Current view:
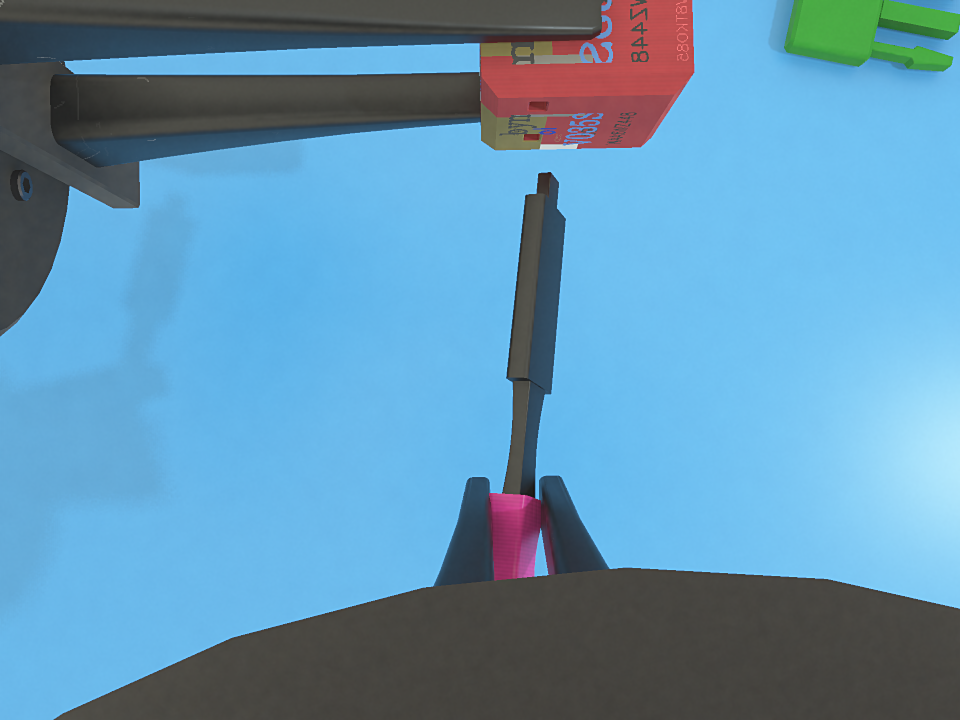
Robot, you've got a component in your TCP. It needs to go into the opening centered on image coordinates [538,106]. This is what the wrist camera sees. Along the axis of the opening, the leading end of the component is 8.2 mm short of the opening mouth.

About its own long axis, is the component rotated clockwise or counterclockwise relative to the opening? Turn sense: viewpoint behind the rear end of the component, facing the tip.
counterclockwise

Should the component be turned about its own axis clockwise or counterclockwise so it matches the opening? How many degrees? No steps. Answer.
clockwise, 23°

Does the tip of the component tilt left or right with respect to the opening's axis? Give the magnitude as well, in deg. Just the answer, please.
right, 6°

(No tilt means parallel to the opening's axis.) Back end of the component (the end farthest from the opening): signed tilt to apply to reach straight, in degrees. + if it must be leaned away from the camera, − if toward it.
11°

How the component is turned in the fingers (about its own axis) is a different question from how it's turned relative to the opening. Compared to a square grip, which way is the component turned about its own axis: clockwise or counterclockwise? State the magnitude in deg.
counterclockwise, 23°

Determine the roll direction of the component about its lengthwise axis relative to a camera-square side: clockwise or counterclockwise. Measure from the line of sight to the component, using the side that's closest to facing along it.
counterclockwise

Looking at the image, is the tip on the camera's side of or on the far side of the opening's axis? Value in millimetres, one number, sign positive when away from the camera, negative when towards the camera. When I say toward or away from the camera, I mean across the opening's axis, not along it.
7
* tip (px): (548, 177)
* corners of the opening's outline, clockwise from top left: (529, 102), (548, 101), (545, 111), (528, 111)
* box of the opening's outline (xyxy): [528, 101, 548, 111]
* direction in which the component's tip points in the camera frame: [0.10, -0.97, 0.22]
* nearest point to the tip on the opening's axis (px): (539, 166)
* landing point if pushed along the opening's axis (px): (547, 121)
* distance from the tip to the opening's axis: 7 mm
